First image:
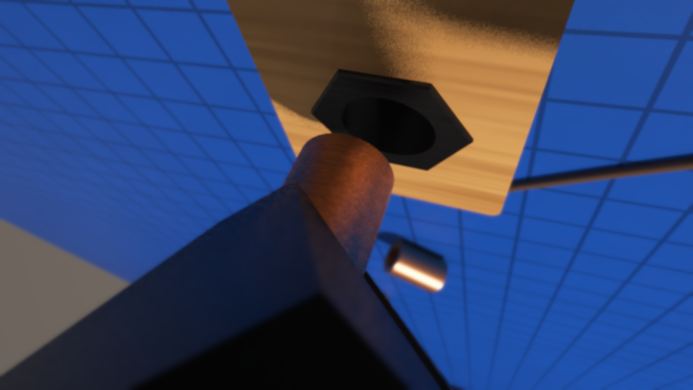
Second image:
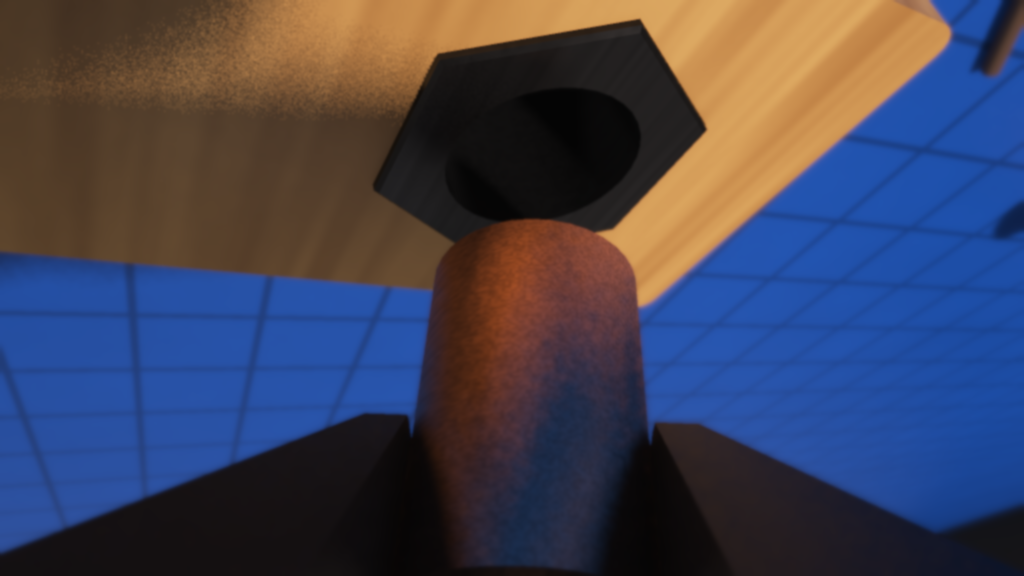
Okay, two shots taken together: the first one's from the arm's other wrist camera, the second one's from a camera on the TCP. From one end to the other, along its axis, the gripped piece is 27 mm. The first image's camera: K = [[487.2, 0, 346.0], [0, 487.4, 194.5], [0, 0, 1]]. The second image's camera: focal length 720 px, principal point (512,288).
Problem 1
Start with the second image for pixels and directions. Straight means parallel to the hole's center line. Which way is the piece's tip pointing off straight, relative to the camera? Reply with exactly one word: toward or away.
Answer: away

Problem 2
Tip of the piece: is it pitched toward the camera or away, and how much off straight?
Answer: Away, 12°

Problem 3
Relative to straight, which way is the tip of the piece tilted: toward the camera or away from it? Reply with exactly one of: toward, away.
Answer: away

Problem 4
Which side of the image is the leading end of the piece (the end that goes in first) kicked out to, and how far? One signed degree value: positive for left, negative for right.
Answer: -12°

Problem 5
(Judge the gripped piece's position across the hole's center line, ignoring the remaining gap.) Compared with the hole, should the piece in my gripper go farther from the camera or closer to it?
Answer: It should go closer to the camera.

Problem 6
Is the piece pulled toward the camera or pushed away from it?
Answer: pushed

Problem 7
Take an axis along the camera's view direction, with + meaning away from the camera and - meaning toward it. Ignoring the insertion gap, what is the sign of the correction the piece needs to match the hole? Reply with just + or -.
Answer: -

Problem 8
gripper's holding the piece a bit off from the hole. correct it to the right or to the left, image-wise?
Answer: to the right
